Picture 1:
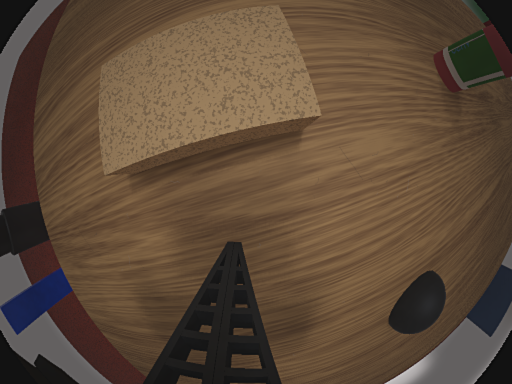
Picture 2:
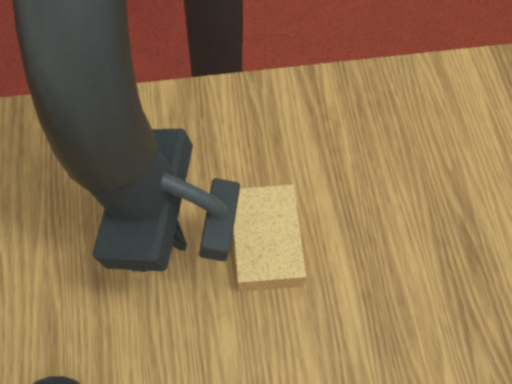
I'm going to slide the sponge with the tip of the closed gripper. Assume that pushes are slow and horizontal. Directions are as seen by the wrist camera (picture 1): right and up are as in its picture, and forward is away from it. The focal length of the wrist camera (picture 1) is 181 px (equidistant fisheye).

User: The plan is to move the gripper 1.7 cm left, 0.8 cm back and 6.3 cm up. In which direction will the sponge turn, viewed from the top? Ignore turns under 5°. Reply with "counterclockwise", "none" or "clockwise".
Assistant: none

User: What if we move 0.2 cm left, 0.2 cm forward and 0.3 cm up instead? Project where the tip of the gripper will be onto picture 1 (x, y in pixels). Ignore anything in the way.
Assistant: (231, 240)

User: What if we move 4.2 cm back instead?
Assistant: (219, 286)

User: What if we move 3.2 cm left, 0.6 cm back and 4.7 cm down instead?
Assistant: (184, 317)

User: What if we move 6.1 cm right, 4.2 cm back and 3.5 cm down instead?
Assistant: (371, 337)
